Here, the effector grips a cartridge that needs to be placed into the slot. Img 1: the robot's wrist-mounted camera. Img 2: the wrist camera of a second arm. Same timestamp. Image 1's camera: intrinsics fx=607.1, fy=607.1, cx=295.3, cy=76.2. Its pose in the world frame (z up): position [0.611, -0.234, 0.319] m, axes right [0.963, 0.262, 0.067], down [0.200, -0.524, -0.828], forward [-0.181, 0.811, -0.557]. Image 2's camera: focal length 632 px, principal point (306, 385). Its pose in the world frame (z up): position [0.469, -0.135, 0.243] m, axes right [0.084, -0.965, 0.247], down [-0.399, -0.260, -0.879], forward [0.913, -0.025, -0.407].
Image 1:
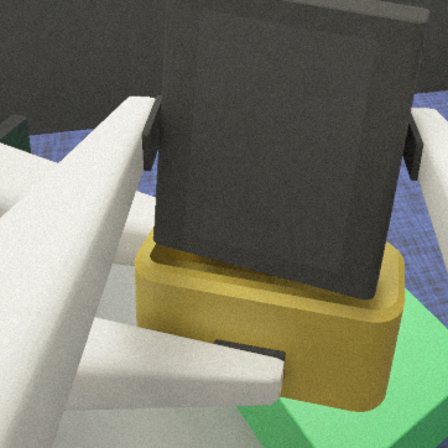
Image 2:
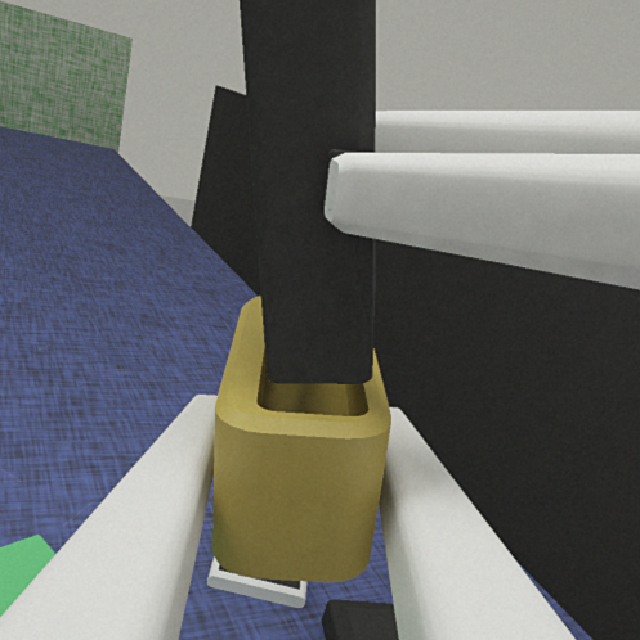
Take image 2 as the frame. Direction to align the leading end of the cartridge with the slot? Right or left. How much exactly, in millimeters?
left, 3.3 mm
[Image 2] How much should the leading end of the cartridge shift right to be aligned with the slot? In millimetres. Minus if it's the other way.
-3.3
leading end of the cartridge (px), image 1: (267, 251)
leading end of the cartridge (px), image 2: (330, 328)
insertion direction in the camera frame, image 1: [-0.08, 0.91, 0.41]
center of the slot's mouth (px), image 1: (265, 255)
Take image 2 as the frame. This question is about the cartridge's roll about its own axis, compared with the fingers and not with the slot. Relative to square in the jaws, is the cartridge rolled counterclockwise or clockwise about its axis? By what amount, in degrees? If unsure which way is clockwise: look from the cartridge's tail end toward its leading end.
clockwise, 17°
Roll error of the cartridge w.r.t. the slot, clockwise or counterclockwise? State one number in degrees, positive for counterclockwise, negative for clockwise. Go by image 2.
-6
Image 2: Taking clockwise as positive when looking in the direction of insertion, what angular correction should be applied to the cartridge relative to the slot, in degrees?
-6°
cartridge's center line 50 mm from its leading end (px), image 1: (293, 50)
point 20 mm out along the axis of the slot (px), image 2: (320, 247)
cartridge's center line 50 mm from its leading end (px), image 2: (322, 37)
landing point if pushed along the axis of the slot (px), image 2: (328, 347)
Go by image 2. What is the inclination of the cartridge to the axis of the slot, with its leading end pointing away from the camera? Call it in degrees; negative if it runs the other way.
-1
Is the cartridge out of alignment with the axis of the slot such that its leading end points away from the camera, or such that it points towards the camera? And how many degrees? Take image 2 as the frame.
towards, 1°
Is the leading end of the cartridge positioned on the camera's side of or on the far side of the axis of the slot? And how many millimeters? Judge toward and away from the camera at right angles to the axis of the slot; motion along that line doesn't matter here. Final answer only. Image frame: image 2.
far side, 1.2 mm
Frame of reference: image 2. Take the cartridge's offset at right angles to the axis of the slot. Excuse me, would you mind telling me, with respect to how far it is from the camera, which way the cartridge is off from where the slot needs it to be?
Too far from the camera
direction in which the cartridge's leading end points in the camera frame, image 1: [-0.12, 0.95, 0.30]
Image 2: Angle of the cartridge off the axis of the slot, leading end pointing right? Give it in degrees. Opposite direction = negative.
7
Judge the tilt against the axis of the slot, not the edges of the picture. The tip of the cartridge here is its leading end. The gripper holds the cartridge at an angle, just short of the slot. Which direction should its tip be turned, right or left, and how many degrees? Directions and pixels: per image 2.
Left, 7 degrees
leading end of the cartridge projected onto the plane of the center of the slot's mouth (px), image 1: (266, 265)
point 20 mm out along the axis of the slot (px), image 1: (270, 187)
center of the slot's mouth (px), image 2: (311, 348)
